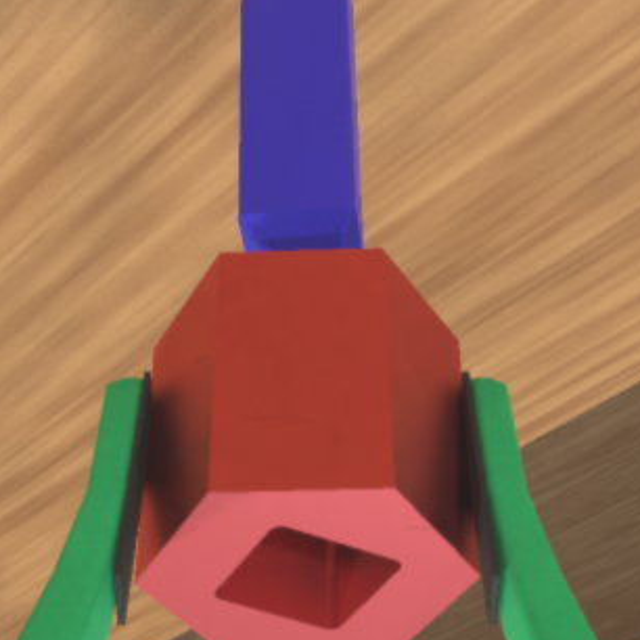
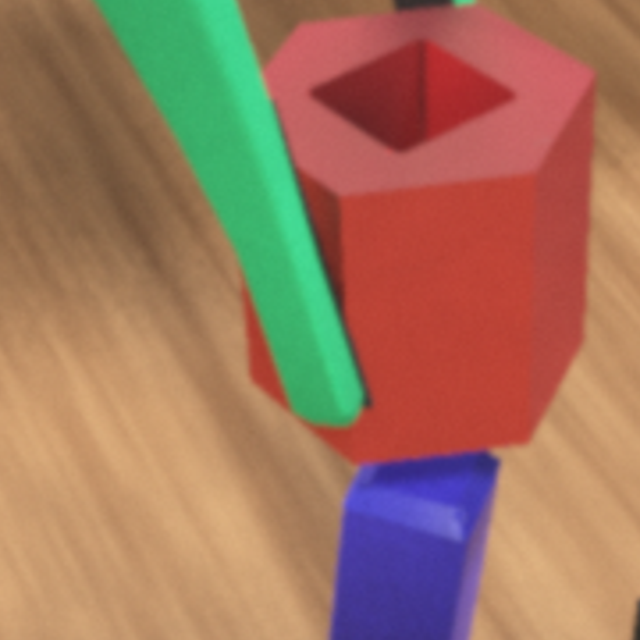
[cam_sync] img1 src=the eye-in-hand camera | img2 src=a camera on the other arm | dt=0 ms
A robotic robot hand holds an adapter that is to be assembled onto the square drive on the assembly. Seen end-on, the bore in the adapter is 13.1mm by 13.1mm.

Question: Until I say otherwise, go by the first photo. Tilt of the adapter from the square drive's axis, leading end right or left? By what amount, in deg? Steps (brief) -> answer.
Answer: Leading end at (305, 342)
20 mm back along its center line: (306, 500)
If it were straight, that would be at (308, 514)
The difference has a component of 1.9 px left
At about 10.56 px/mm, that's 1.9 / 10.56 = 0.2 mm
Its back end leans asin(0.2 / 20) = 1° that way, so its leading end points right
Answer: 1° right
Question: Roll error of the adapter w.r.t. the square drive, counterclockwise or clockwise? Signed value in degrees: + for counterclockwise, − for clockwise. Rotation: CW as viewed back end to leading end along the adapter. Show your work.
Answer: Across its leading end, its midline runs from (185, 299) to (419, 382)
Matched to the square drive, that would run from (175, 352) to (438, 332)
So it's rolled about 34° clockwise
Answer: -34
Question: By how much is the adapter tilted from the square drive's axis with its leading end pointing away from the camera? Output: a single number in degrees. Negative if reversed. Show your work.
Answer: If it were straight, the adapter would be seen about 55° from end-on
It's seen about 48° from end-on
Its back end leans 55 - 48 = 7° towards the camera, so its leading end points away from the camera
Answer: 7
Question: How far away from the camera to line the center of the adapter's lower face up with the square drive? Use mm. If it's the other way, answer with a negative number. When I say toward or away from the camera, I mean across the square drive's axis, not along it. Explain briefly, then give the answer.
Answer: The first photo: leading end at (305, 342), square drive at (302, 261)
The second photo: leading end at (417, 363), square drive at (425, 467)
Let g be the gap along the axis, d the offset away from the first photo's camera, and s the offset to the right in the first photo
s ≈ 0.2 mm
In the first photo it looks 8.3 mm out along the axis: 0.79 g + 0.61 d = 8.3
In the second photo it looks -2.1 mm across the axis (right is positive): 0.96 d + 0.29 s = -2.1
Solving: g = 12.2 mm, d = -2.2 mm
Answer: 2.2
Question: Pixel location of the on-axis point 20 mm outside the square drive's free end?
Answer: (305, 418)
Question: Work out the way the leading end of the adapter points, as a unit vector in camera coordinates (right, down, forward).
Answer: [0.00, -0.75, 0.66]
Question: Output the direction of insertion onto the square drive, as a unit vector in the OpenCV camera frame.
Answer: [-0.01, -0.82, 0.57]
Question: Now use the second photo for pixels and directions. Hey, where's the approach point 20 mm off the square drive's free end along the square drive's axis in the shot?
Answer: (448, 307)
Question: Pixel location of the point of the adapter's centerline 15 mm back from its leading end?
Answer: (414, 230)
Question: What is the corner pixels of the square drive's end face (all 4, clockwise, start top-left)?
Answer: (389, 419), (492, 447), (462, 517), (357, 487)
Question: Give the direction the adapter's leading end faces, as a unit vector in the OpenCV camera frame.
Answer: [0.09, 0.72, 0.69]
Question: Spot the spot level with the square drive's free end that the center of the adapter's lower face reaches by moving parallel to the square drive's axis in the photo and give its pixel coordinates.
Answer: (404, 458)
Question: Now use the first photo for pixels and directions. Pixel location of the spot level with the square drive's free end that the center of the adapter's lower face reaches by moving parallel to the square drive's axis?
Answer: (304, 248)
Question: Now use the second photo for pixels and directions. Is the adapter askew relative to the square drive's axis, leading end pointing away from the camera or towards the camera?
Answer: towards
